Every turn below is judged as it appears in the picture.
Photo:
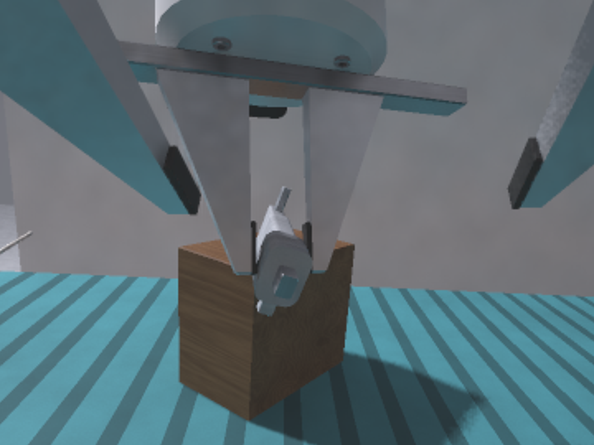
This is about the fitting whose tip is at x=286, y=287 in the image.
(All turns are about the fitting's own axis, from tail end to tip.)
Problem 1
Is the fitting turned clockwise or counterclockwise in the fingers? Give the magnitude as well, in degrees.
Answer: Clockwise, 17°
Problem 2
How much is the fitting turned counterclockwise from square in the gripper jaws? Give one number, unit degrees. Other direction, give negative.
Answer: -17
